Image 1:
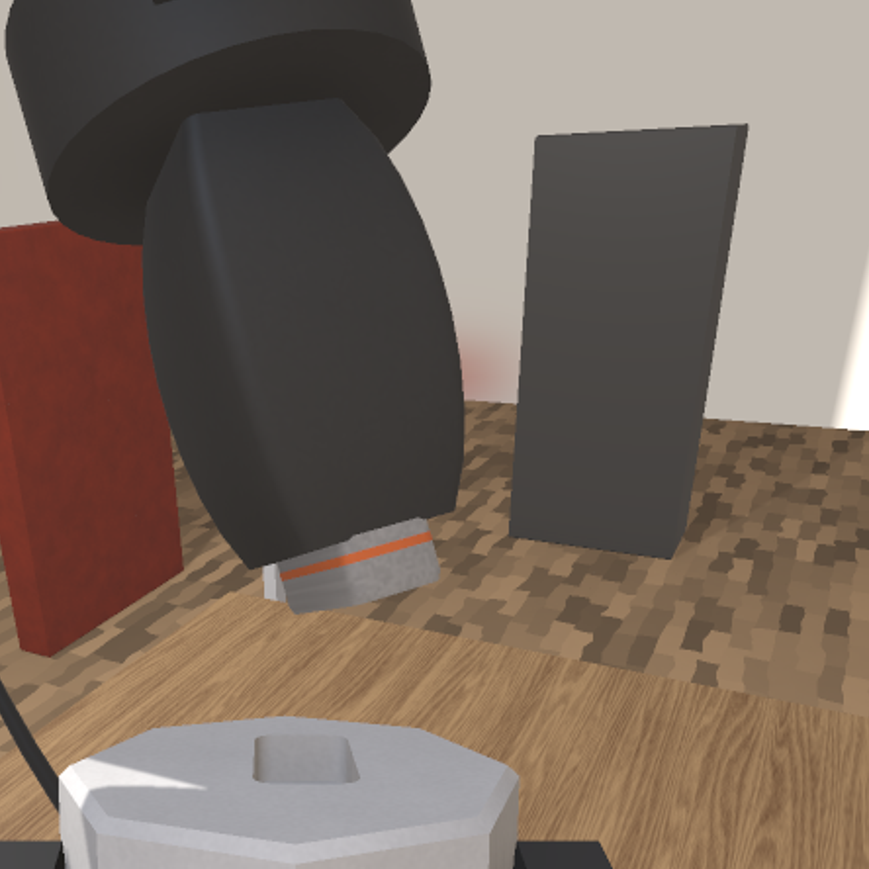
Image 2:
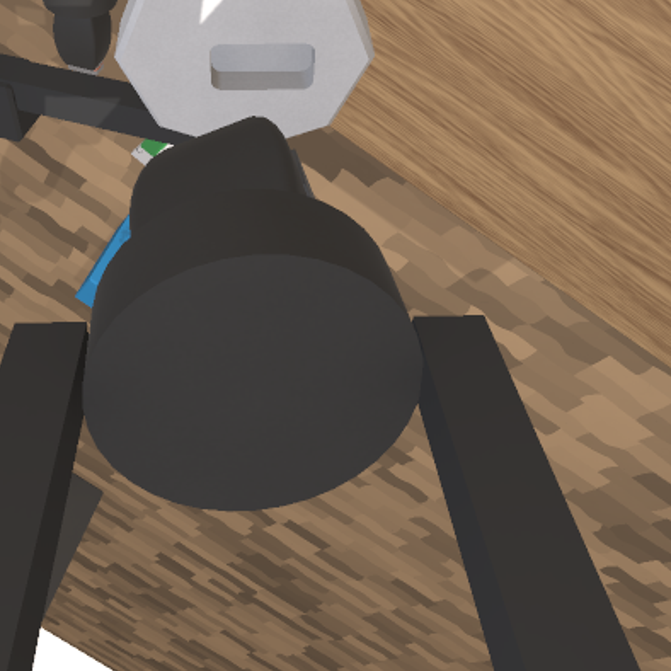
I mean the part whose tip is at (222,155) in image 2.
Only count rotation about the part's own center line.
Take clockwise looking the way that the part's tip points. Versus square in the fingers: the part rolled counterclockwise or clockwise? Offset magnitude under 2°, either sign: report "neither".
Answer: Counterclockwise
